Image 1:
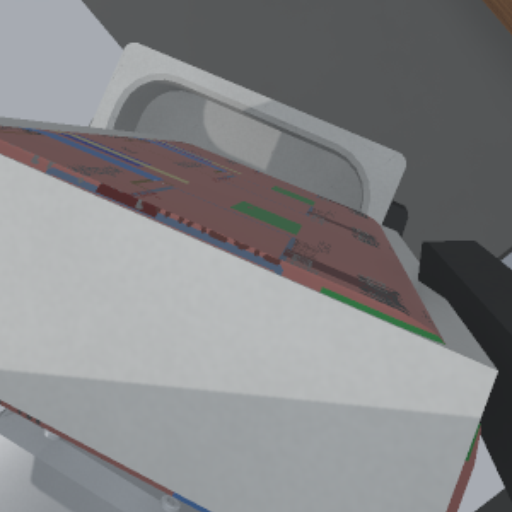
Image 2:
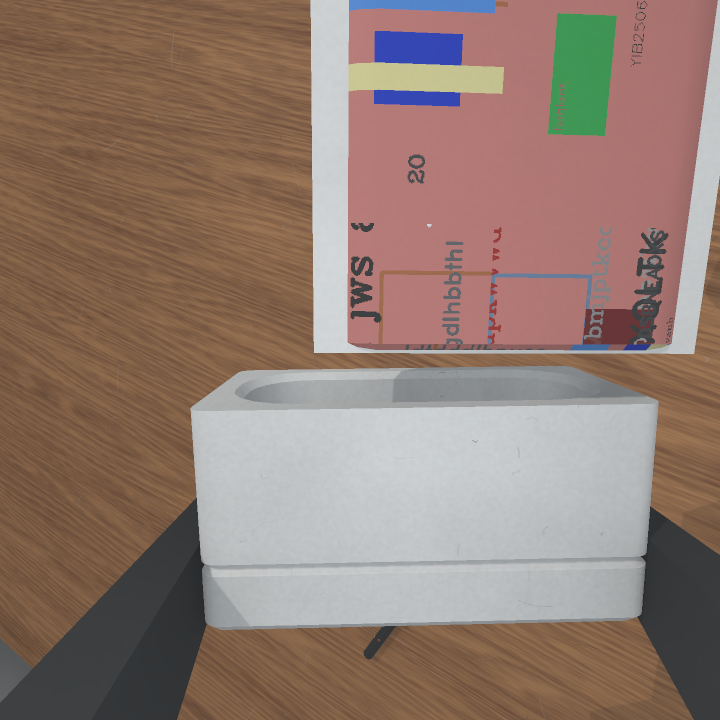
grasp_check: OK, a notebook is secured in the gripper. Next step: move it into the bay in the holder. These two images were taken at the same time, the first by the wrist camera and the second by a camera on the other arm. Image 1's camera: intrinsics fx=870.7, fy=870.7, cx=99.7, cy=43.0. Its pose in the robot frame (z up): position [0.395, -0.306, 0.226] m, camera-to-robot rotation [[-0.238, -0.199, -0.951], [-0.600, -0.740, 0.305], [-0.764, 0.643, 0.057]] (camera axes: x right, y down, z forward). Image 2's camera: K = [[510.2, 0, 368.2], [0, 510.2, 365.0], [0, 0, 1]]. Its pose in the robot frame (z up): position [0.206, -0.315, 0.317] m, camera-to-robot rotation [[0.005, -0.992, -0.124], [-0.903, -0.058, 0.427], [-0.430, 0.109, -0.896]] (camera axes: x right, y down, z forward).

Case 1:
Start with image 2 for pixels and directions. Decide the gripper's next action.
Tilt the notebook's rear end 2° to the far side, pivoting on its tip. Roll it 2° clockwise, as seen from its rear end. Shift the notebook 13 mm left and 7 mm to the far side. Then push it straight in.

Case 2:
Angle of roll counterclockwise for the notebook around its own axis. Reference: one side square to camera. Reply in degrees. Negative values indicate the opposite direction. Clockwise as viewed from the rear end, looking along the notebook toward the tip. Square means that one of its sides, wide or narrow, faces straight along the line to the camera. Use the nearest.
+17

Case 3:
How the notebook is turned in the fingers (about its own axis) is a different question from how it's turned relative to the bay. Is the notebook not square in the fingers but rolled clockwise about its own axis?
Yes
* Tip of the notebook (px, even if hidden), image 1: (258, 222)
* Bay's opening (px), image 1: (231, 164)
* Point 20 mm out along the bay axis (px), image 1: (219, 160)
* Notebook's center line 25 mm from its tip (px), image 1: (246, 232)
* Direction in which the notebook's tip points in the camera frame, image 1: [0.27, 0.12, 0.96]
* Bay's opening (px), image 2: (414, 384)
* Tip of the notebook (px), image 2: (492, 342)
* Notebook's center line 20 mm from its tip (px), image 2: (500, 211)
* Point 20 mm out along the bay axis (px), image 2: (415, 270)
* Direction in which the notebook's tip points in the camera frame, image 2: [-0.01, 0.98, 0.20]
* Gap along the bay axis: 8 mm
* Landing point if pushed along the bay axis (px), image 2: (490, 393)
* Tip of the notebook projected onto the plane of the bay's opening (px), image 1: (261, 221)

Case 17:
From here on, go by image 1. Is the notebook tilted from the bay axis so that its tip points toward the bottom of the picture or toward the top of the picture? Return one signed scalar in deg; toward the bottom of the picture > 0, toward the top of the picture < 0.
-3
